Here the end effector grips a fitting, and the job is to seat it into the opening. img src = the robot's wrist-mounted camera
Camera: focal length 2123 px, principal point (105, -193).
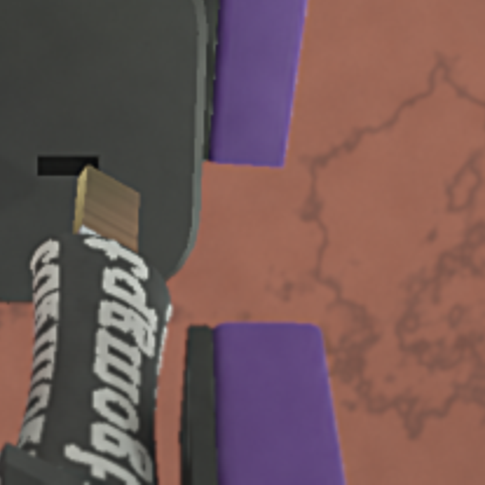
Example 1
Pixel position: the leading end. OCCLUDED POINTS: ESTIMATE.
(109, 184)
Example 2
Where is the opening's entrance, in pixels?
(68, 166)
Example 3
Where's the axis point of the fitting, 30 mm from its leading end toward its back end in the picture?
(89, 453)
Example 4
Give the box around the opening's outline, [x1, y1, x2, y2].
[37, 155, 100, 176]
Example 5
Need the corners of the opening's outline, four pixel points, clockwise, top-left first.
(37, 156), (100, 155), (99, 176), (37, 176)
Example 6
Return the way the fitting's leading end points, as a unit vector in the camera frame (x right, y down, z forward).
[0.04, -0.33, 0.94]
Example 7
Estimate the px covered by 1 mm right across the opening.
13.4
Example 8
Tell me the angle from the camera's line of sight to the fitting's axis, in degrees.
30°
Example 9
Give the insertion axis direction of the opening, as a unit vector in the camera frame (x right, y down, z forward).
[-0.05, -0.26, 0.97]
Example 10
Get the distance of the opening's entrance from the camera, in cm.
16.1 cm
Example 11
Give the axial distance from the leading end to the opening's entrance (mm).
10.9 mm
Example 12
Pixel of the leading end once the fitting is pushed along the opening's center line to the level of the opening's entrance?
(101, 122)
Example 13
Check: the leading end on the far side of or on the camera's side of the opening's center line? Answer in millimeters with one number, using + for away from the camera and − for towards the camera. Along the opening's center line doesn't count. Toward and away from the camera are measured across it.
-3.2
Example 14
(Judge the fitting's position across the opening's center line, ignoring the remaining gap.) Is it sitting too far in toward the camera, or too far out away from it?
Too far in toward the camera
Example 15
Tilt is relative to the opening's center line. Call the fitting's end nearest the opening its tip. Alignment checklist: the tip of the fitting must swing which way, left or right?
left
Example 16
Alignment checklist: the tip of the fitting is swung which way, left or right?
right
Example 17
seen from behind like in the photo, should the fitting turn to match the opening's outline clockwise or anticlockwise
anticlockwise
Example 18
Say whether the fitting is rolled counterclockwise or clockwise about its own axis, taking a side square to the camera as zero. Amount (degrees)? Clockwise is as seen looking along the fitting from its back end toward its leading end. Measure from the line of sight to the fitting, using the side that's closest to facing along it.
clockwise, 28°
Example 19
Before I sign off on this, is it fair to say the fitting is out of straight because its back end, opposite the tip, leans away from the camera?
Yes
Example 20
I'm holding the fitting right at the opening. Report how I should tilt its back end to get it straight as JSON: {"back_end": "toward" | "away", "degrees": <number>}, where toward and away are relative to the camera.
{"back_end": "toward", "degrees": 4}
